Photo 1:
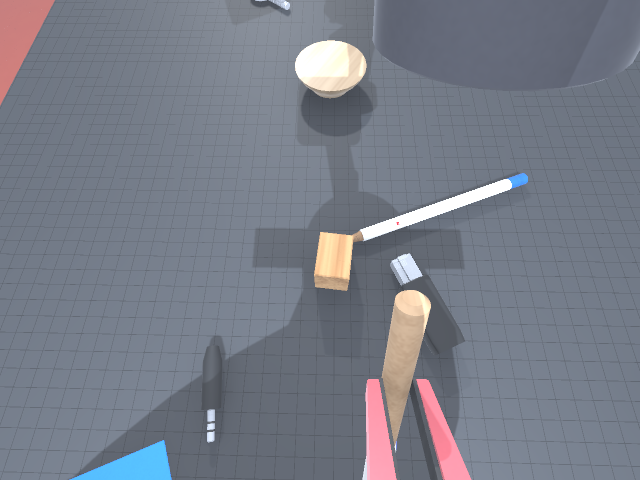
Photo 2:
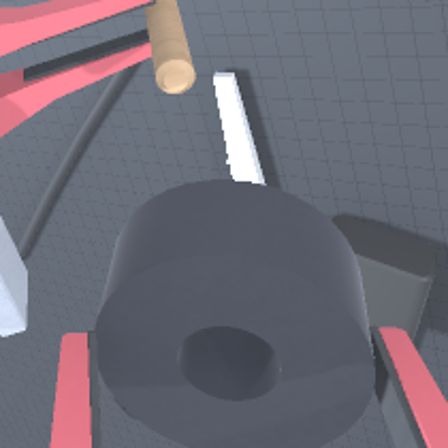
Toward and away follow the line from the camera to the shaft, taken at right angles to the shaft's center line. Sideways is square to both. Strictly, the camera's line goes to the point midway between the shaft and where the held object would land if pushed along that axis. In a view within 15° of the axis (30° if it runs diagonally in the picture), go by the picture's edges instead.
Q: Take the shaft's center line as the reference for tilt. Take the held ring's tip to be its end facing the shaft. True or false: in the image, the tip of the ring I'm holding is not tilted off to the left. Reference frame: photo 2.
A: True
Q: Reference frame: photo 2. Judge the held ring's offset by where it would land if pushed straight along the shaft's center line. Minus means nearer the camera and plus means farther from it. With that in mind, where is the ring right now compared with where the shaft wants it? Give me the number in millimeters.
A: +3.0 mm
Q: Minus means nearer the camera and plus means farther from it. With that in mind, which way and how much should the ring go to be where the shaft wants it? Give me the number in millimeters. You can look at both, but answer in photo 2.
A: -3.0 mm
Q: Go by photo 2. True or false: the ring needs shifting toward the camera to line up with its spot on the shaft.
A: True
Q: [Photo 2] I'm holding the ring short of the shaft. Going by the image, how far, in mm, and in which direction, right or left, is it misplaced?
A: 1.6 mm, right
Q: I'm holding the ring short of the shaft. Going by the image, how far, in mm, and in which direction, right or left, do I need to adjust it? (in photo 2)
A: 1.6 mm, left
